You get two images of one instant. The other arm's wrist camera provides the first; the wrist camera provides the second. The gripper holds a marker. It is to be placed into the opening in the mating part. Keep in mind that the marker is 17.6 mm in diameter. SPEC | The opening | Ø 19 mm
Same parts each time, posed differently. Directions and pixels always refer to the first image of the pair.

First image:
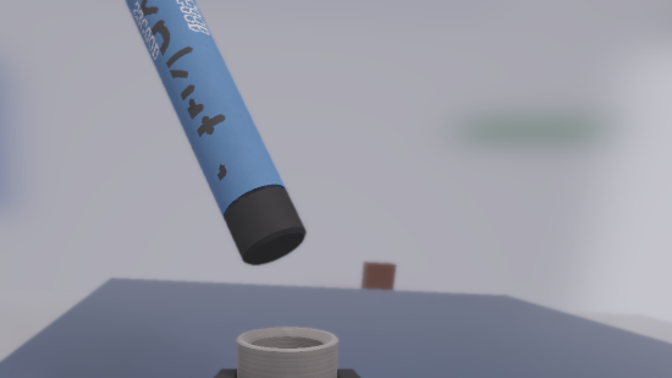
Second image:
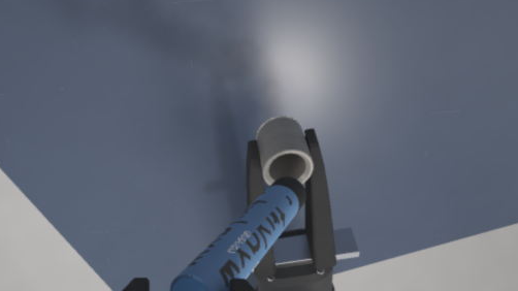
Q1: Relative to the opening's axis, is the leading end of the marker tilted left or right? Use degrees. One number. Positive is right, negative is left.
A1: 24
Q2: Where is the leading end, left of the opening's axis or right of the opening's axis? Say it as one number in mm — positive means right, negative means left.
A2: -2.8
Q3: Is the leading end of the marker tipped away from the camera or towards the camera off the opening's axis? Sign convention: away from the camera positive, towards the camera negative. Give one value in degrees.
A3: -24
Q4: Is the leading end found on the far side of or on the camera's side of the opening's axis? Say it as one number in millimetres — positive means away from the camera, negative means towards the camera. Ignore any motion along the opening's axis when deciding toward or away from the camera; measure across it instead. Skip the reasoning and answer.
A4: 3.9

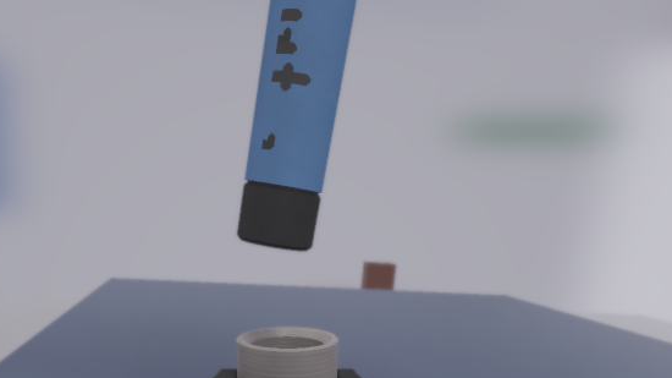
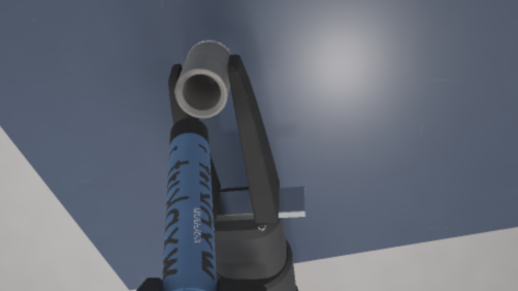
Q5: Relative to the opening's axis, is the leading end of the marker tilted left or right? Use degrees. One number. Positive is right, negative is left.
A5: -10
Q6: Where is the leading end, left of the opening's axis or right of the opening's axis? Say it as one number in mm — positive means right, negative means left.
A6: -3.2
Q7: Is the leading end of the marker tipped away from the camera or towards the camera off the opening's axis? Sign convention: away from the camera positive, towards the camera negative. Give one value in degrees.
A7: 2
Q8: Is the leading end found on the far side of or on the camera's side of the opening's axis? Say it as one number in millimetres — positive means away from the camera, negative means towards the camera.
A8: -6.2

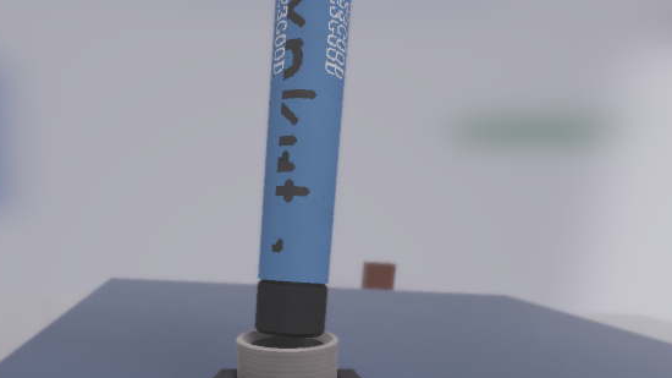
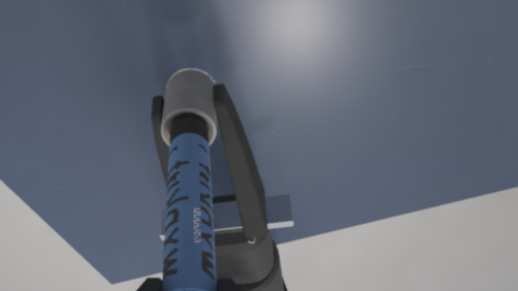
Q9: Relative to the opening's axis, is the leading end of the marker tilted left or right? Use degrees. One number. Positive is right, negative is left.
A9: -4
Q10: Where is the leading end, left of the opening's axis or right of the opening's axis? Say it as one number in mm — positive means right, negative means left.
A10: 0.5
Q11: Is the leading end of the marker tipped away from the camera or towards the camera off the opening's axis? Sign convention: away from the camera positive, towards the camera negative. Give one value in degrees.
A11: -6
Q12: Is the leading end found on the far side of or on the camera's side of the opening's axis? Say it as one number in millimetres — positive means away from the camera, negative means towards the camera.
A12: 0.1
